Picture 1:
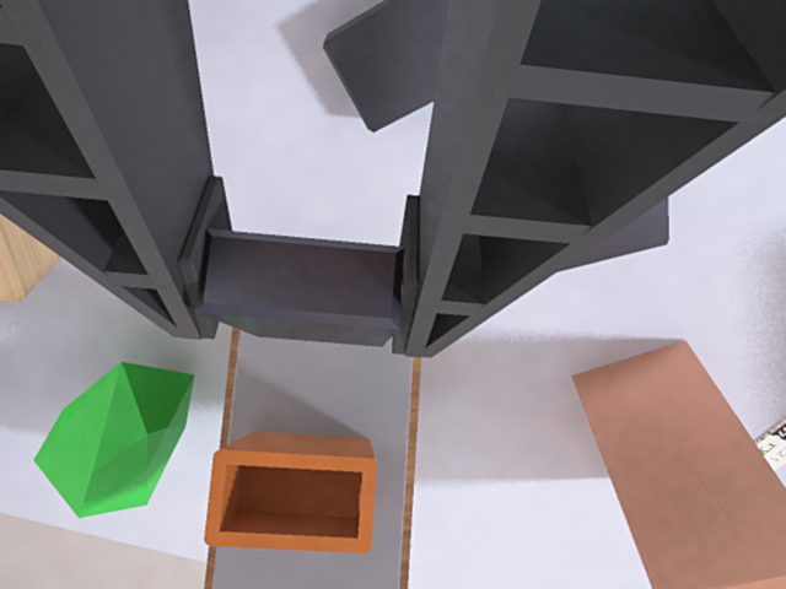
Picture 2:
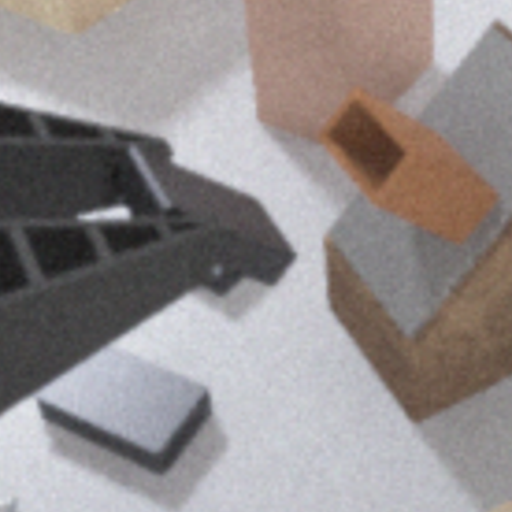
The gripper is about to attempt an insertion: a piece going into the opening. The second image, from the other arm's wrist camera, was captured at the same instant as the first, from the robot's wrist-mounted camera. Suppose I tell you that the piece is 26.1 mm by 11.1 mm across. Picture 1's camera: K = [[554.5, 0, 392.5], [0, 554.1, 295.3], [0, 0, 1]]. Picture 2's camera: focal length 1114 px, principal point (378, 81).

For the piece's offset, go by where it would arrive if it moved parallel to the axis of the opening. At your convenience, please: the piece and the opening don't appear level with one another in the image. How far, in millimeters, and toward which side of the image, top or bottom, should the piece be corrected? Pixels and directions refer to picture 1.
Toward the bottom, 38.3 mm
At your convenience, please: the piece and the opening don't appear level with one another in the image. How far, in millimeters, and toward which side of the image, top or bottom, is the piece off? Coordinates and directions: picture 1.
Toward the top, 38.3 mm
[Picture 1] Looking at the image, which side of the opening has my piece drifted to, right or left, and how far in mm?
Right, 5.9 mm
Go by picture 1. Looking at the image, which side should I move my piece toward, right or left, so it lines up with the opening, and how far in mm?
Left, 5.9 mm
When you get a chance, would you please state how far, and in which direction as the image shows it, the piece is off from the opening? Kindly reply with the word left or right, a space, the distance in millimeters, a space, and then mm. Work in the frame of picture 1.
right 5.9 mm
